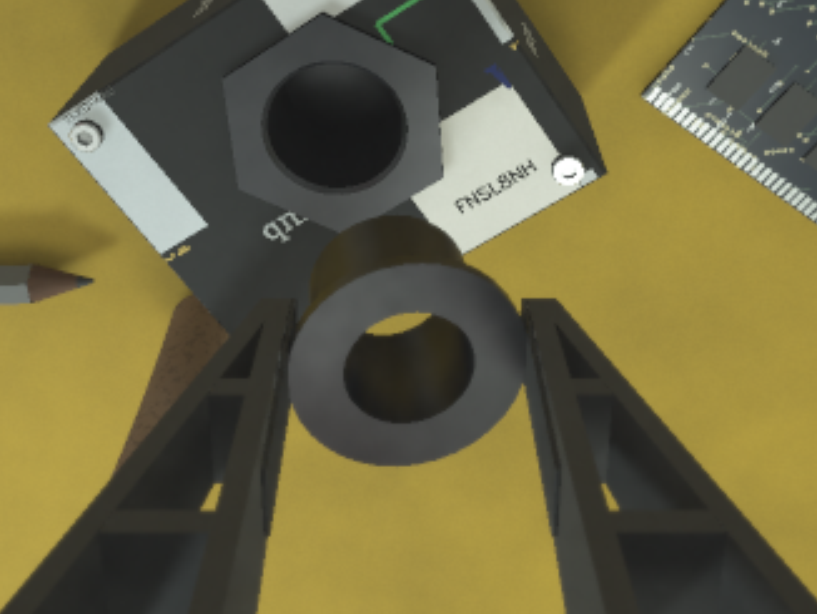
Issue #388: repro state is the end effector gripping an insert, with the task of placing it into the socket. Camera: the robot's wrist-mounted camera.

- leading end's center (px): (388, 285)
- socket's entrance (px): (334, 129)
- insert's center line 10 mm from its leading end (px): (399, 328)
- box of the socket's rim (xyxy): [266, 66, 402, 190]
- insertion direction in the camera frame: [0.03, -0.35, 0.94]
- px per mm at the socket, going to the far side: 5.0
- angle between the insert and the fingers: 9°
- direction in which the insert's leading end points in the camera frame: [-0.15, -0.35, 0.92]
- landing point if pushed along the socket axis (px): (399, 138)
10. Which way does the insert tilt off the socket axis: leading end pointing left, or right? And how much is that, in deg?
left, 10°
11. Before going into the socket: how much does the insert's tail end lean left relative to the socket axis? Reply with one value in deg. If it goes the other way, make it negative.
-10
